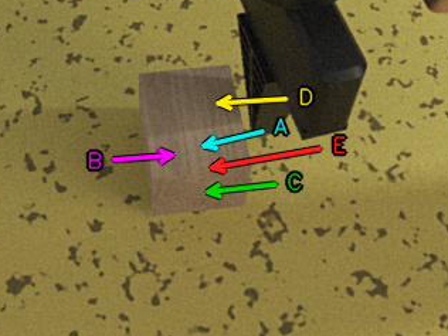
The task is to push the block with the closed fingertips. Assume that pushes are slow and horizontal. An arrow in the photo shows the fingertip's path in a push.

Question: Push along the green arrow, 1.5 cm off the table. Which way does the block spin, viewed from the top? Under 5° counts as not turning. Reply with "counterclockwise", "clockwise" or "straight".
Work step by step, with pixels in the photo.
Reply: The push goes from (275, 184) to (207, 192).
In the photo, it goes mostly left.
The center of mass is at (191, 139). Projected to the push's height, it's at (191, 147).
The push's line passes below the center of mass.
Pushing left, below the center of mass, turns it clockwise.
Answer: clockwise
